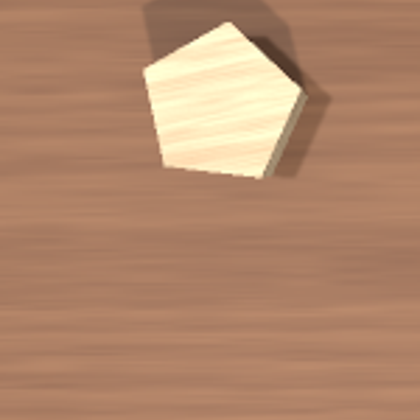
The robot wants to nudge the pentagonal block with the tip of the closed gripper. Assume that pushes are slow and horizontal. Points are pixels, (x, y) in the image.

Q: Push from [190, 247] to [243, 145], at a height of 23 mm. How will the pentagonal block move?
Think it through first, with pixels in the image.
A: In the image, it goes mostly up.
The center of mass is at [227, 108].
The push's line passes right of the center of mass.
Pushing up, right of the center of mass, turns it counterclockwise.
Answer: It slides, and turns counterclockwise by about 10° (seen from above).
